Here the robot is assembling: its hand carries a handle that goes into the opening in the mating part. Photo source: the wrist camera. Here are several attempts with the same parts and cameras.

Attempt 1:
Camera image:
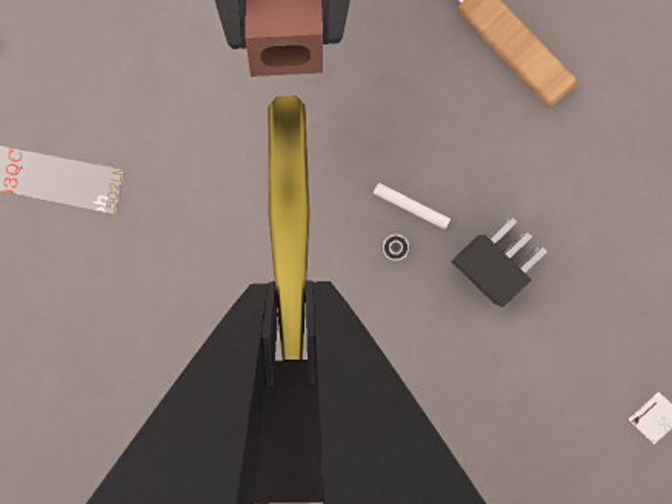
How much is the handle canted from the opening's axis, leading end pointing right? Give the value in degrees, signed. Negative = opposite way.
0.0
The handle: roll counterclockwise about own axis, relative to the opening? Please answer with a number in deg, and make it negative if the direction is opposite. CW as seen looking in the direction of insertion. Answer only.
0.0
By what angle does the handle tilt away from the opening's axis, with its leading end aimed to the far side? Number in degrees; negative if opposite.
0.0
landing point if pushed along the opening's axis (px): (285, 56)
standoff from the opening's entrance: 21 mm

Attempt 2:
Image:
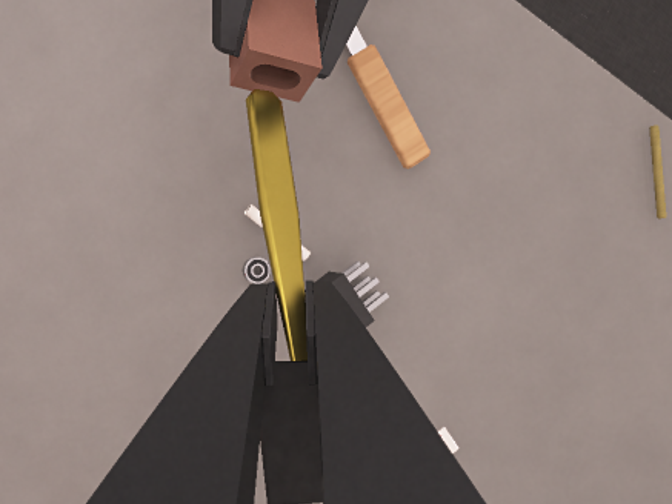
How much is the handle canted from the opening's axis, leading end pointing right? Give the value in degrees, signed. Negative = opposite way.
-3.8
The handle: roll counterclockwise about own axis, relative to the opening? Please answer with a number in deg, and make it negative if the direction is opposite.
1.4
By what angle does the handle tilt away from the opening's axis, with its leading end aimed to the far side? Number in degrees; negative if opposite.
-1.9
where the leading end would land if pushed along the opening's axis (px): (261, 73)
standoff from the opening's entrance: 9 mm
